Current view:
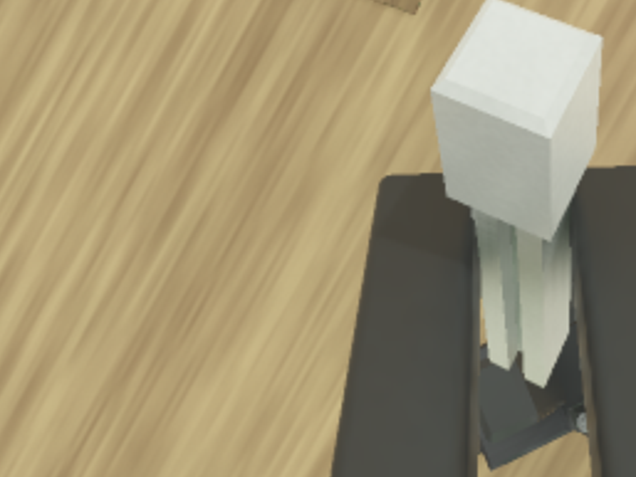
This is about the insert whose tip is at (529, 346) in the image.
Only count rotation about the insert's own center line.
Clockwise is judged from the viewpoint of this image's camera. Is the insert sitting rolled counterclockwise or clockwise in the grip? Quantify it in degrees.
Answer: clockwise, 28°

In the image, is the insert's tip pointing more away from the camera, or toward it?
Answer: away
